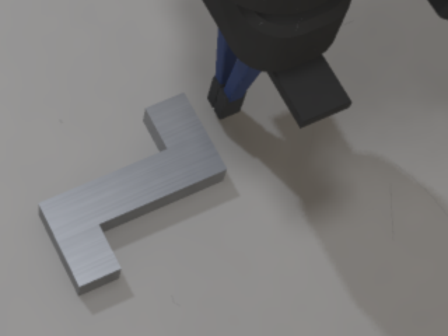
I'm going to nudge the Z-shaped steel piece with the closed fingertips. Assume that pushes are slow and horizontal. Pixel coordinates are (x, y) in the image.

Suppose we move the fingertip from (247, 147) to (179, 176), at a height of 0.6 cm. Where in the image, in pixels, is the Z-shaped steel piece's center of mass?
(132, 191)

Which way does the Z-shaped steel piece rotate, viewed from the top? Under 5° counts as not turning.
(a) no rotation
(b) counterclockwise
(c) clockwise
a
